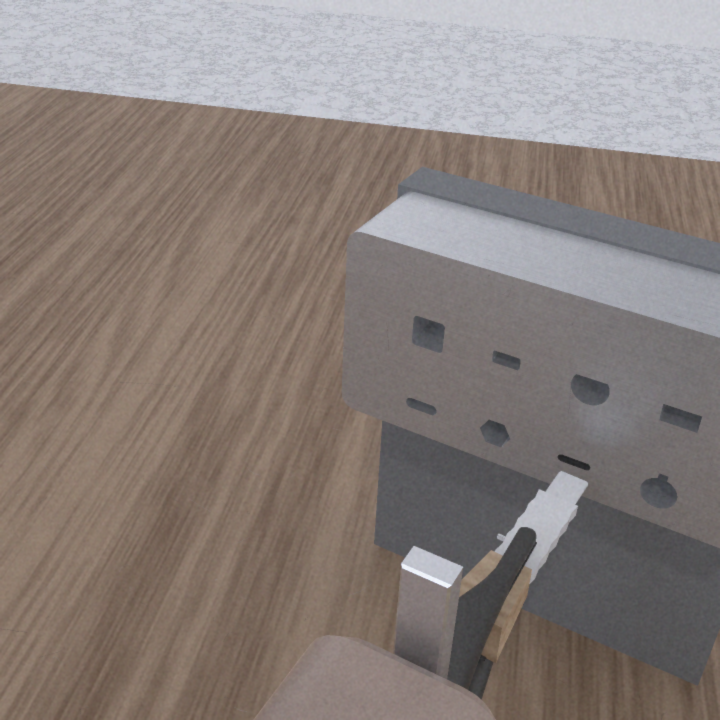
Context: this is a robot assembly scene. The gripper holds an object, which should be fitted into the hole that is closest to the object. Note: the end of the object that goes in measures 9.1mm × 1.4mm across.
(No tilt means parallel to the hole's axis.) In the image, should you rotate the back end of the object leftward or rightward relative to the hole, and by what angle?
Rightward, 2.9°
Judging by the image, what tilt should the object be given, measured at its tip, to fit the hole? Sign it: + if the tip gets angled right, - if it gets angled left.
-2.9°
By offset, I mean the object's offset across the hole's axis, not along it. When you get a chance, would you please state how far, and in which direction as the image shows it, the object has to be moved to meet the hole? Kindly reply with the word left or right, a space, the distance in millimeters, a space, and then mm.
left 2.3 mm
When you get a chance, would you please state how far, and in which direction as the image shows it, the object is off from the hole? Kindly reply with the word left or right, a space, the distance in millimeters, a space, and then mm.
right 2.3 mm
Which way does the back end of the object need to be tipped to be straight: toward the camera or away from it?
The back end needs to be tipped toward the camera.
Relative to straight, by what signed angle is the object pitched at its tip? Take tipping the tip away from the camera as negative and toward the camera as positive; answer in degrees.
+2.7°
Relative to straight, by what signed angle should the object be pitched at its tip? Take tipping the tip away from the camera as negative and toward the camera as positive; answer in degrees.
-2.7°
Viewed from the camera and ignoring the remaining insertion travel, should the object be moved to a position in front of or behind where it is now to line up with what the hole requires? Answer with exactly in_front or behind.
behind
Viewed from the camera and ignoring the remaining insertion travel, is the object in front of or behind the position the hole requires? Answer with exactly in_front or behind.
in_front
